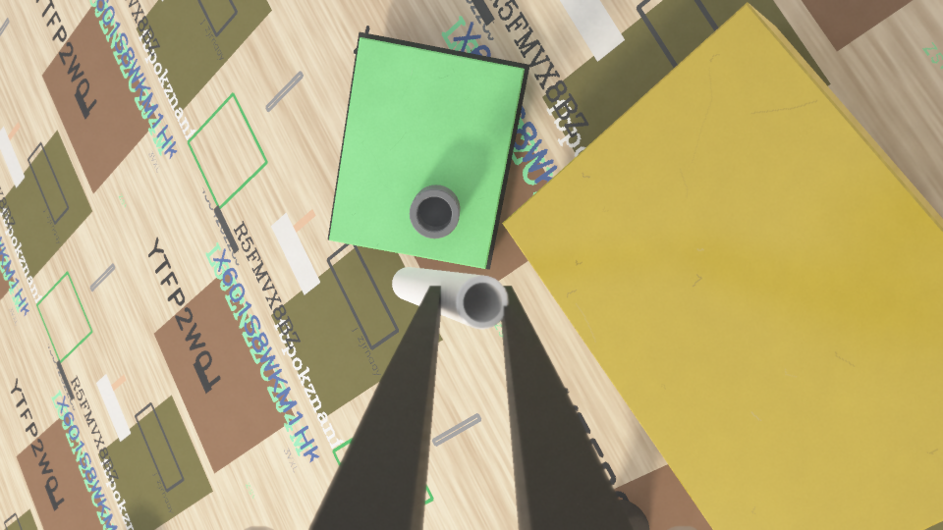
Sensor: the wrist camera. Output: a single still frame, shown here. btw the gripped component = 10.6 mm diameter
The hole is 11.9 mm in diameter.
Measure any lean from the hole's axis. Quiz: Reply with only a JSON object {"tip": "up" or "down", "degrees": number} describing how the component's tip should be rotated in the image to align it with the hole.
{"tip": "up", "degrees": 11}
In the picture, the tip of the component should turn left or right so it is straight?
right
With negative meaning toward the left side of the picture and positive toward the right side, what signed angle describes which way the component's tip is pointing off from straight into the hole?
-13°
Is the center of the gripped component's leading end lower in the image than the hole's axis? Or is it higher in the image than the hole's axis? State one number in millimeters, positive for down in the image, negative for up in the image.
19.1
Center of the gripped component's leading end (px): [408, 283]
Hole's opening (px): [434, 214]
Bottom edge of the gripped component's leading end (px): [409, 300]
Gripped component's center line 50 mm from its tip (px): [437, 290]
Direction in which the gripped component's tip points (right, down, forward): [-0.22, -0.02, 0.97]
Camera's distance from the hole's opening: 27.2 cm
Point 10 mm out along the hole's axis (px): [433, 218]
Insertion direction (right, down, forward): [0.00, -0.21, 0.98]
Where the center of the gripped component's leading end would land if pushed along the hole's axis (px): [413, 269]
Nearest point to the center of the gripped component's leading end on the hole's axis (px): [431, 224]
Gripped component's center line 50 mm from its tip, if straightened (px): [393, 327]
